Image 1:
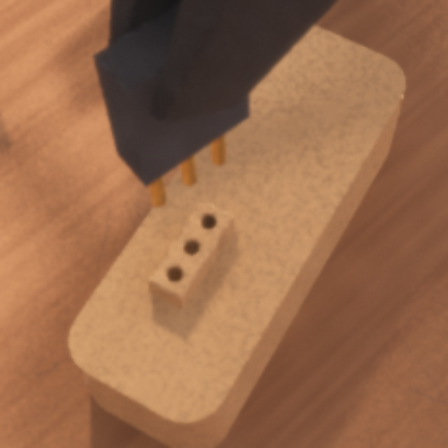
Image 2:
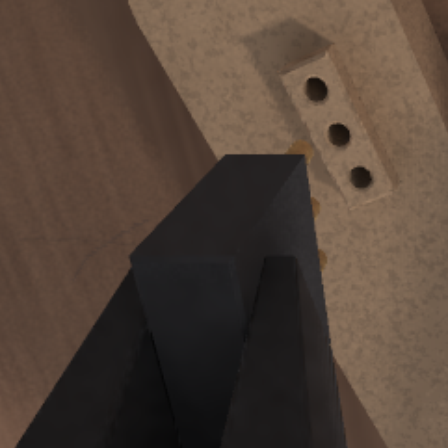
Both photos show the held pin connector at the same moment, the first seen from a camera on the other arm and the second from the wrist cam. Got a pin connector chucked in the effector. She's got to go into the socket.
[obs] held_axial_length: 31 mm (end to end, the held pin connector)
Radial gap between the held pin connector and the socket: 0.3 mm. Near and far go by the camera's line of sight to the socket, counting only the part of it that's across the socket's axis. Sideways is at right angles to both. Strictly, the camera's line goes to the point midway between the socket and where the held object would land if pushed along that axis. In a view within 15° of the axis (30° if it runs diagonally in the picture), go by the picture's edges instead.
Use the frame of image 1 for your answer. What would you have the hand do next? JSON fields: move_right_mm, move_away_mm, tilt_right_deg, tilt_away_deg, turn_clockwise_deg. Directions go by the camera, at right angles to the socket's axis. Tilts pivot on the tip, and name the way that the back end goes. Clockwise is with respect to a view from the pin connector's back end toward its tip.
{"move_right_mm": -0.9, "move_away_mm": -1.1, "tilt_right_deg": 0, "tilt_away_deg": 0, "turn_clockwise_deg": -22}

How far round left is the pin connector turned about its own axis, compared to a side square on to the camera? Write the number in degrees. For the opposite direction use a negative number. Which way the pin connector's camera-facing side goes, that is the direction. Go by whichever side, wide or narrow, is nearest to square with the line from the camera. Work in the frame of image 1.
-31.5
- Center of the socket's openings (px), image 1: [191, 247]
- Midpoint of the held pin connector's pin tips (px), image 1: [189, 180]
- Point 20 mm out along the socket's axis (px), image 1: [183, 181]
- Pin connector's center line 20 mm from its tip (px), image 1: [179, 93]
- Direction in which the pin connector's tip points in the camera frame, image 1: [0.00, 0.45, 0.89]
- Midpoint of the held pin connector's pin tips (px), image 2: [309, 206]
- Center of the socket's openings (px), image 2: [338, 135]
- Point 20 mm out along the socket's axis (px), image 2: [297, 198]
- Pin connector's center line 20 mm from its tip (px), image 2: [253, 302]
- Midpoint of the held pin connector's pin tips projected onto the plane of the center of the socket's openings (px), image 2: [344, 147]
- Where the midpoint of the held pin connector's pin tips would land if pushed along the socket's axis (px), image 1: [196, 239]
